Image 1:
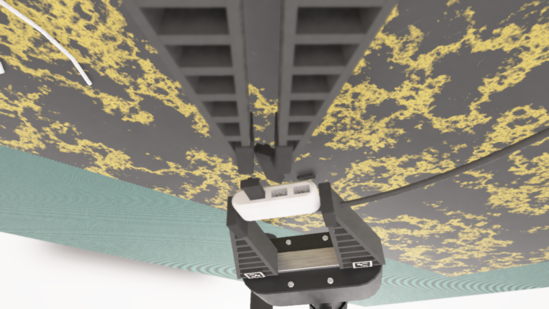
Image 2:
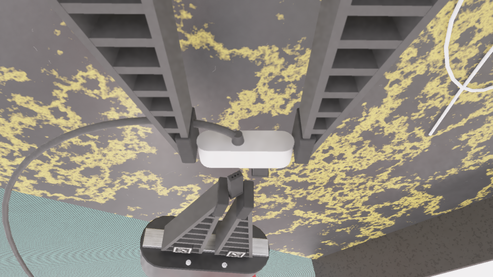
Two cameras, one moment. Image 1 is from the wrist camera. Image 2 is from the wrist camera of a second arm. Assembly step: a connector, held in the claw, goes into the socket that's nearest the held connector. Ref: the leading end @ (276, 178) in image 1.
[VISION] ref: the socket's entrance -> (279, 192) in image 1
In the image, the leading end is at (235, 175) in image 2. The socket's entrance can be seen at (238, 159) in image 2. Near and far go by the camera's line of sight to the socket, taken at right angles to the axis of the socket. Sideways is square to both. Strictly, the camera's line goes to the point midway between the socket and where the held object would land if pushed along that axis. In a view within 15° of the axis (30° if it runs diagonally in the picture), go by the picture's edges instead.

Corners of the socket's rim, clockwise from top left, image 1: (271, 189), (287, 187), (287, 195), (271, 197)
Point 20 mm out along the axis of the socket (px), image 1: (270, 175)
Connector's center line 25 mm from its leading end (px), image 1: (264, 151)
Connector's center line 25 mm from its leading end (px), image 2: (235, 192)
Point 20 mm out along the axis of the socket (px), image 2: (238, 176)
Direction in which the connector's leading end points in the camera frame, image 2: [0.01, -0.55, -0.83]
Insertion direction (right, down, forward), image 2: [0.01, -0.59, -0.81]
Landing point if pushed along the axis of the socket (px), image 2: (234, 160)
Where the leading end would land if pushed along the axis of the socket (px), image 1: (283, 193)
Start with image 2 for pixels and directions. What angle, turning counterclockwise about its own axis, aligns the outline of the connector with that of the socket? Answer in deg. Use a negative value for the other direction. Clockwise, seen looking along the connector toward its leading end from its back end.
31
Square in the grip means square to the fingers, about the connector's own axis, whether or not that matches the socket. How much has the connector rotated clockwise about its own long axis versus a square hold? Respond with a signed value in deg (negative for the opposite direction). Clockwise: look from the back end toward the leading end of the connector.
31
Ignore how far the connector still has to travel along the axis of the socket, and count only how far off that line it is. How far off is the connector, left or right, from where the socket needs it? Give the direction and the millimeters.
2.3 mm left
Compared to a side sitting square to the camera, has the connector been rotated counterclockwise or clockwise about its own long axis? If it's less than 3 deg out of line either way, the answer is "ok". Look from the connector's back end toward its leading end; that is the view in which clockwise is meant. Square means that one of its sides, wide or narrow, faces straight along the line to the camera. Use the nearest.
Clockwise
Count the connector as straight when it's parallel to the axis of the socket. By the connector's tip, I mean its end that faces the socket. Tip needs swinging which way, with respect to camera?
Away from the camera.
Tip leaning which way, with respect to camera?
Toward the camera.
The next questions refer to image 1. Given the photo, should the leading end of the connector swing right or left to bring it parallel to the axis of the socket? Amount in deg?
Right, 1 deg
